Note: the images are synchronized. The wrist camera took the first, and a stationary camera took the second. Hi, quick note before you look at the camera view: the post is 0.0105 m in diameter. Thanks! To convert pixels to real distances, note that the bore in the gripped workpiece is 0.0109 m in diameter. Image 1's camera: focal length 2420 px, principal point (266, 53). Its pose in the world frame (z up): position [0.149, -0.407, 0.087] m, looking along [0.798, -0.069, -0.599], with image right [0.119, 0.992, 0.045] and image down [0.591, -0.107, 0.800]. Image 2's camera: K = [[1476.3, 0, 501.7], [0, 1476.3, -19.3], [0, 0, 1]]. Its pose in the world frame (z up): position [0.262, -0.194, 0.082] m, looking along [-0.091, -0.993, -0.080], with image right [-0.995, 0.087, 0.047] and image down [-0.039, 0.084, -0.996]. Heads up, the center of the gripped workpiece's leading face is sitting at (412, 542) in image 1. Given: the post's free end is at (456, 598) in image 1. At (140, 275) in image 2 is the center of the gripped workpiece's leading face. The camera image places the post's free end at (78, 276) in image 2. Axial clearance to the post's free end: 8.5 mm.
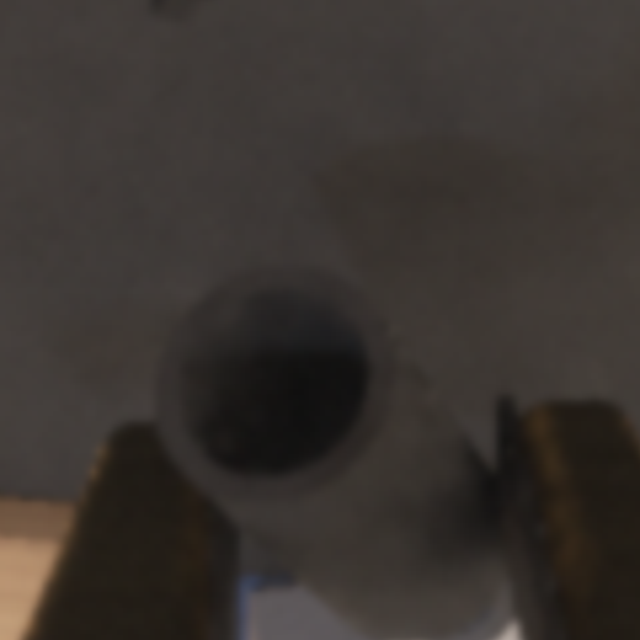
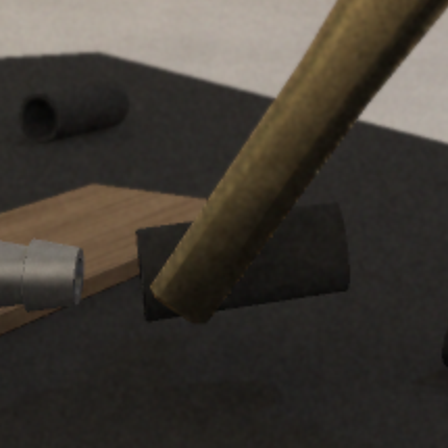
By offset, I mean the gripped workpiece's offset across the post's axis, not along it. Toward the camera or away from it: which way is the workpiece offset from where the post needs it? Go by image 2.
Away
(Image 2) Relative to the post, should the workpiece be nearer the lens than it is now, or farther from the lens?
Nearer
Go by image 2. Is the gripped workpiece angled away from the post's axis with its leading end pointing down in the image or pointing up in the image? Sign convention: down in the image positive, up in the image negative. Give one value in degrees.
10
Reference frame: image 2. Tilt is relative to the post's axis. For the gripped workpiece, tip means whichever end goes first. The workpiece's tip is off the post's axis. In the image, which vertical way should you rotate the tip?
Up
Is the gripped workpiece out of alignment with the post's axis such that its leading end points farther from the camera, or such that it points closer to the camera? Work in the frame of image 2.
closer
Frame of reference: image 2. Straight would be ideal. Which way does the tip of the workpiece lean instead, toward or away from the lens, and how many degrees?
Toward the lens, 9°
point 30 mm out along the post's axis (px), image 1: (427, 383)
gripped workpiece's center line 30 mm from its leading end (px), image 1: (273, 382)
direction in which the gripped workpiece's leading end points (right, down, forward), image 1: [0.30, 0.46, 0.84]
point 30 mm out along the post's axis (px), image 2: (285, 280)
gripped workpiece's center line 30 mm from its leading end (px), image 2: (340, 246)
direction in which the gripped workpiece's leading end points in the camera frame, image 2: [-0.96, 0.10, -0.27]
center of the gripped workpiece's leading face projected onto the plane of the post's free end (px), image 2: (81, 274)
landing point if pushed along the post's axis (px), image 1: (421, 596)
